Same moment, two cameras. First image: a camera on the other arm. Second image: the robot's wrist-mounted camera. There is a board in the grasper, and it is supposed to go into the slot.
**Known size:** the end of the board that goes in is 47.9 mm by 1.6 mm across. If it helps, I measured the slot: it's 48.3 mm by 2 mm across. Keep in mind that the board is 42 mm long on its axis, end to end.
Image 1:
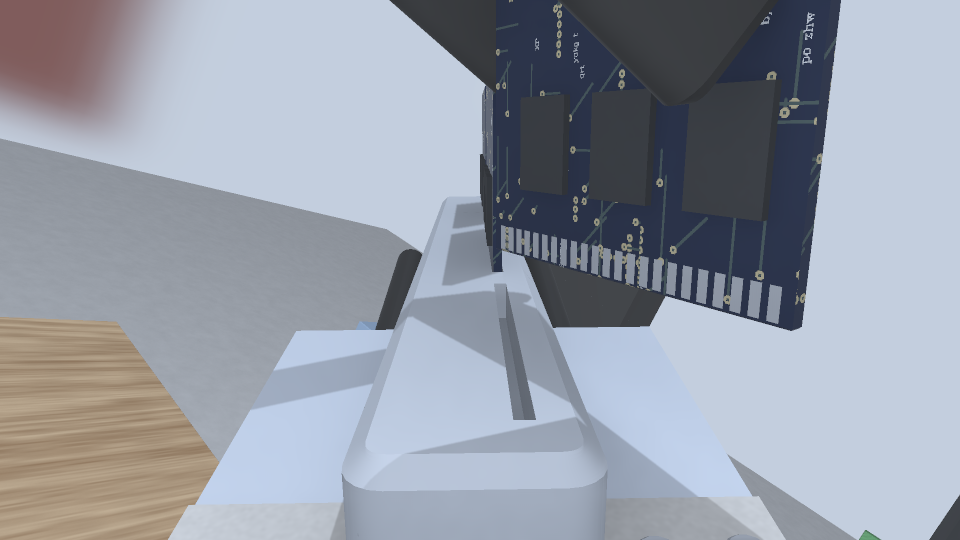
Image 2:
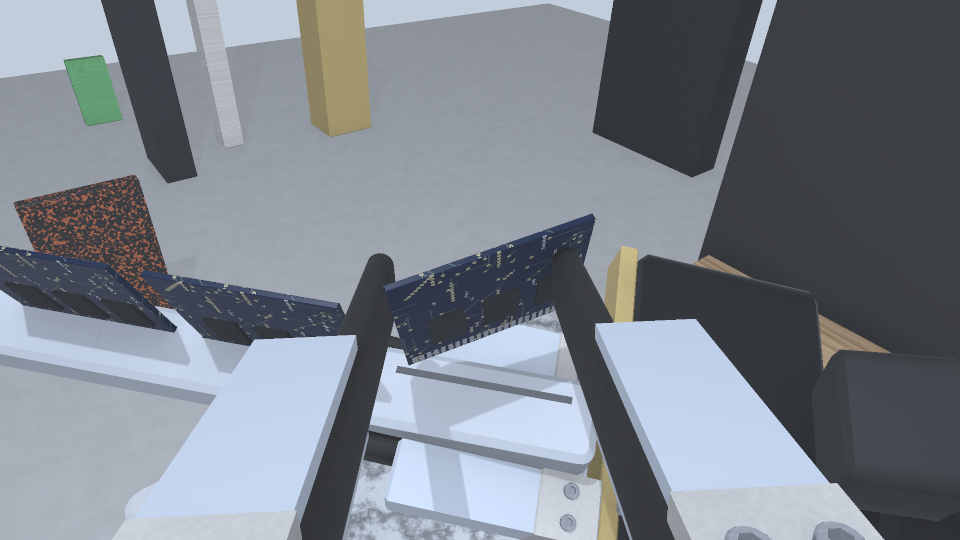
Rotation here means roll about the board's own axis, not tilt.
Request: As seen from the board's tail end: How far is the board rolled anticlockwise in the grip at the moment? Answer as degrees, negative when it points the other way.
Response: +19.2

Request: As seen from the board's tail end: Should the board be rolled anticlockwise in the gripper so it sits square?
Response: No

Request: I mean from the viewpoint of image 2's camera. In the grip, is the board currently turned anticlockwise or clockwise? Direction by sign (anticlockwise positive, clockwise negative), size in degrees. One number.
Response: +19.2
